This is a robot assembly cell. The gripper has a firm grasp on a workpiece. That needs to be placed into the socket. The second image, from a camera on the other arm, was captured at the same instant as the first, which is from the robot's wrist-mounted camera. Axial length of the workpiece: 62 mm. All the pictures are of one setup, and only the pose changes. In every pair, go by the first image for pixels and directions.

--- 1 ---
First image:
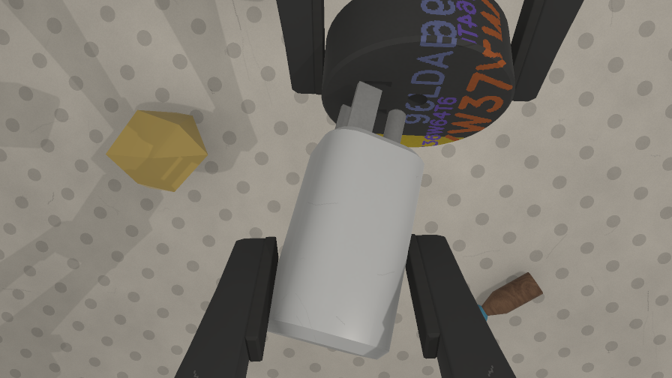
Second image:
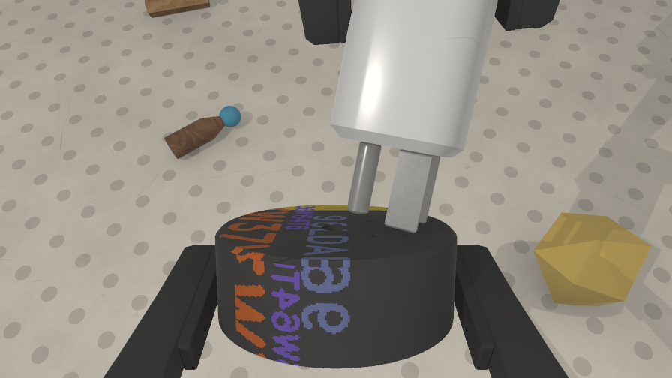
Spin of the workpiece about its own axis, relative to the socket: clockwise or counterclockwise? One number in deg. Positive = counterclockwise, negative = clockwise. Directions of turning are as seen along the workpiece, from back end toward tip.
-20

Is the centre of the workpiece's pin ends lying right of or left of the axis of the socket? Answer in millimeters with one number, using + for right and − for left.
-5
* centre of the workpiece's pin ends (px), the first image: [378, 105]

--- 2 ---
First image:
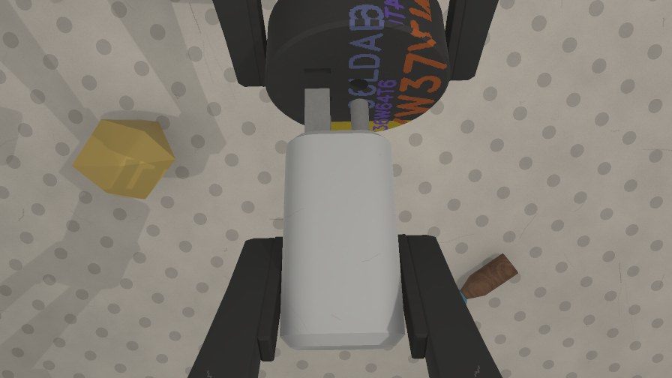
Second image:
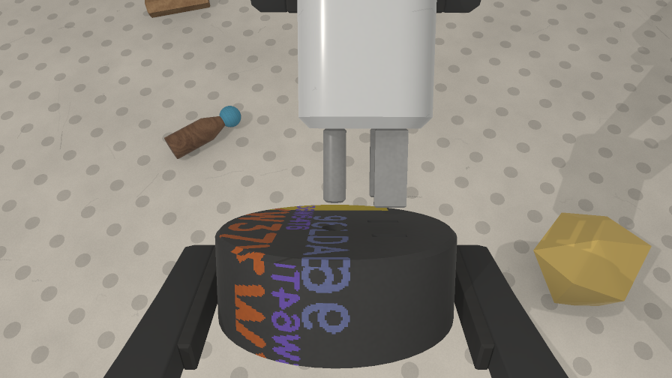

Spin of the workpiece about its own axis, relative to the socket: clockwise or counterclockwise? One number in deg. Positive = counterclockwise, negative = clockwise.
0

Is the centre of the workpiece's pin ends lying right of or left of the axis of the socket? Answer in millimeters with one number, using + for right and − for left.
0

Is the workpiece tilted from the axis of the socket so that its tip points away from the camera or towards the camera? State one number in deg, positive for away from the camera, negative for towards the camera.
0
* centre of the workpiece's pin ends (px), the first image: [337, 102]

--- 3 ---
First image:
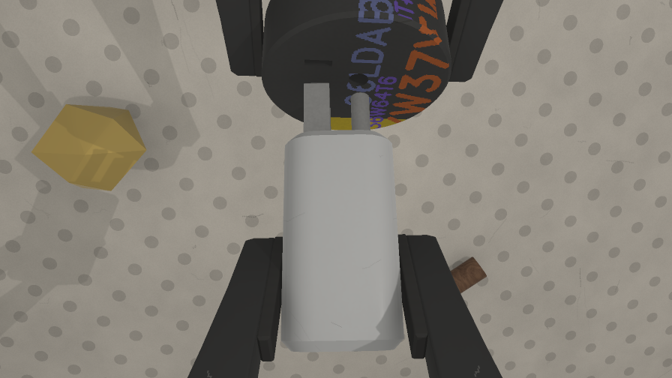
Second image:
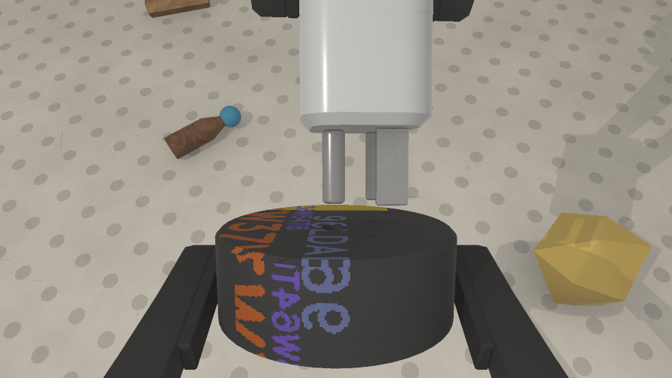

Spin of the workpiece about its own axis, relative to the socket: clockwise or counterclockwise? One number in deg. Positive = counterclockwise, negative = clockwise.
5

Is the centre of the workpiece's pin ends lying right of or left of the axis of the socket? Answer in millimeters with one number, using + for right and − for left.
0

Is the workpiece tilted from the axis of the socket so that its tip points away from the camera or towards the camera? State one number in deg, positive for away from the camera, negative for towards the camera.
-5
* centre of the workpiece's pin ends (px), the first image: [337, 96]

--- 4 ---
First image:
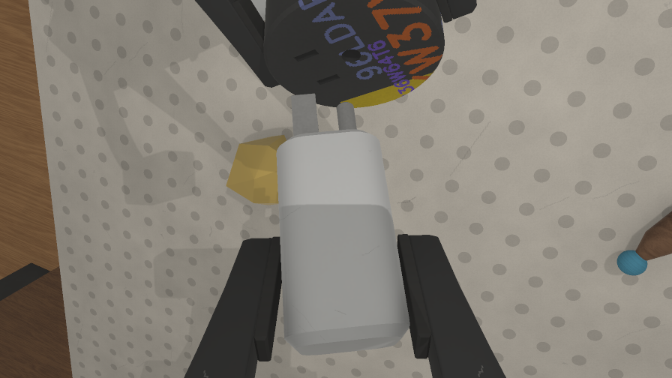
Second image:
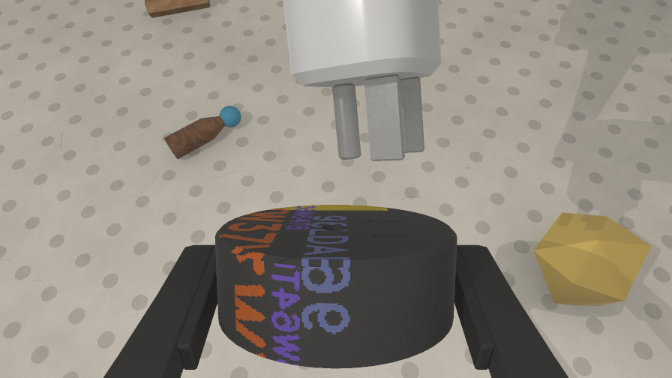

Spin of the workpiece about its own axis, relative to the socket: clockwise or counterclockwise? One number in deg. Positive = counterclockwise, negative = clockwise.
-28

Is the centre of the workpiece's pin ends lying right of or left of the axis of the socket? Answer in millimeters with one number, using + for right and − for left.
-3

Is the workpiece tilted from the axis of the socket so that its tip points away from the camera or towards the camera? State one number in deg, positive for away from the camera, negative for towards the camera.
4
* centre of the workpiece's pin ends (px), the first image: [323, 108]
